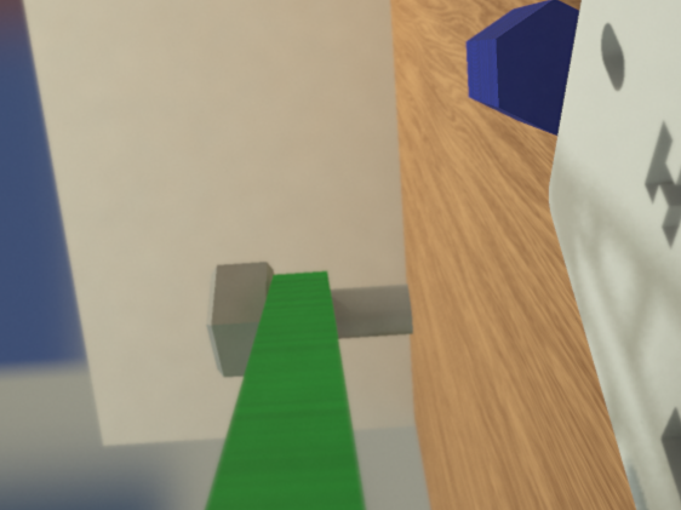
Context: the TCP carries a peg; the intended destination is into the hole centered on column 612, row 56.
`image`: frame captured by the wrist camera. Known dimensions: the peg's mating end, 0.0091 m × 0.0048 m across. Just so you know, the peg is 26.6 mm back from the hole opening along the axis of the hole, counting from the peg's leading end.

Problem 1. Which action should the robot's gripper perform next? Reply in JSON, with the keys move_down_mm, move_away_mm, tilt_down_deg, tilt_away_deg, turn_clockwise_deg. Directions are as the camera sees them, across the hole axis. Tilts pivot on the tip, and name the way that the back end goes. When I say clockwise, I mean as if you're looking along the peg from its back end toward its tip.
{"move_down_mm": -33.3, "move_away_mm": -24.0, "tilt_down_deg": 0, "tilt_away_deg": 0, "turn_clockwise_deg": 6}
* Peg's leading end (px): [410, 308]
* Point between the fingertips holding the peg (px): [304, 304]
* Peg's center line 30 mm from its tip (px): [221, 320]
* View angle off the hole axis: 72.7°
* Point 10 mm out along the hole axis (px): [533, 63]
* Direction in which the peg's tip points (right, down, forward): [1.00, -0.07, -0.05]
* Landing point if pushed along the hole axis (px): [580, 296]
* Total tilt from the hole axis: 0.4°
